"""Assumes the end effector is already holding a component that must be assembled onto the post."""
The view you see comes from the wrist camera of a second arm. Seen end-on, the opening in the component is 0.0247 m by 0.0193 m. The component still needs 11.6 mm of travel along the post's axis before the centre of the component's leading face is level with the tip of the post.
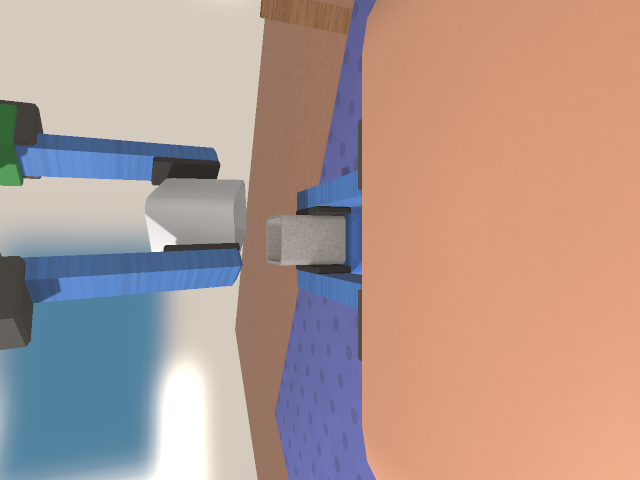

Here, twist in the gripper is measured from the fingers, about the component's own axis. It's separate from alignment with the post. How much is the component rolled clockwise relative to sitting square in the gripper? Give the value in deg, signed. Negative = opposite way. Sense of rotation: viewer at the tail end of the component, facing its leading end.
-31
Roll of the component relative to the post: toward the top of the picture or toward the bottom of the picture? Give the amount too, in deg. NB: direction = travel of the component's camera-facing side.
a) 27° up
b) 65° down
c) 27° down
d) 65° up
c
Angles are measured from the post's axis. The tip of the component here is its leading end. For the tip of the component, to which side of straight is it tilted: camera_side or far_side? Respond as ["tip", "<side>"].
["tip", "camera_side"]
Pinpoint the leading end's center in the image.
(241, 218)
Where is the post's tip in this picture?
(273, 239)
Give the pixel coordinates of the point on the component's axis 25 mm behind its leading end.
(168, 216)
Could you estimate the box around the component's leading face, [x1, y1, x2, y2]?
[232, 176, 247, 264]
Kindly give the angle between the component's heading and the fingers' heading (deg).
26°
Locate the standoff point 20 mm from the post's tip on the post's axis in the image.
(216, 239)
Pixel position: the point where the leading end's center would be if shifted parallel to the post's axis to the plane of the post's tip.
(273, 218)
